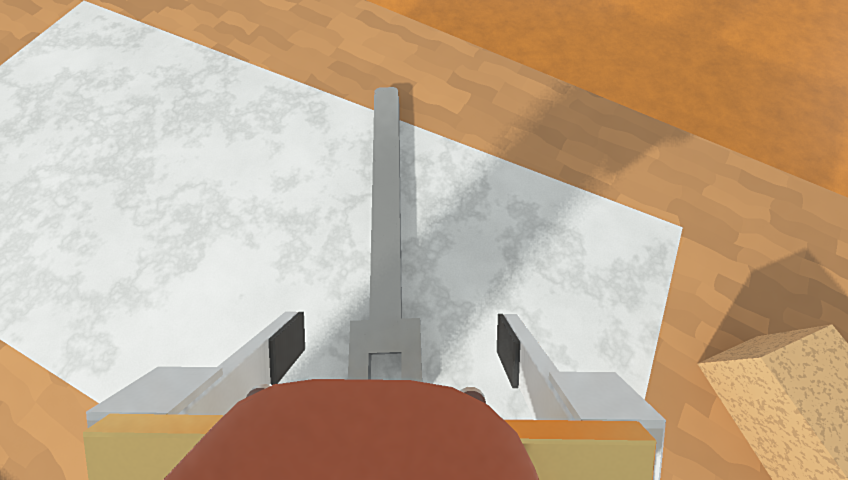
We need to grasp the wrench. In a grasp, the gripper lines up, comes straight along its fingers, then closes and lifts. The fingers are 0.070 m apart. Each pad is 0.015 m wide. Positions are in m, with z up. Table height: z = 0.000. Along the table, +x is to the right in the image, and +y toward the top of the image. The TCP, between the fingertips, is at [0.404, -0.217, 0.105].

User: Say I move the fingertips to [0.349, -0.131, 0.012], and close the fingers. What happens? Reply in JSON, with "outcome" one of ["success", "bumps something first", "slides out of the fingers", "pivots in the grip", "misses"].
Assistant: {"outcome": "bumps something first"}

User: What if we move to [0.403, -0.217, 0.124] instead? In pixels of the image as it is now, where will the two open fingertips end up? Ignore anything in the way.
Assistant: [283, 321] and [503, 323]

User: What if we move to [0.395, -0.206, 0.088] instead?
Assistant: [300, 310] and [466, 312]

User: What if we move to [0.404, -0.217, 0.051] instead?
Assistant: [339, 346] and [477, 348]

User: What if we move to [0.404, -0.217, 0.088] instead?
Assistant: [318, 336] and [489, 338]
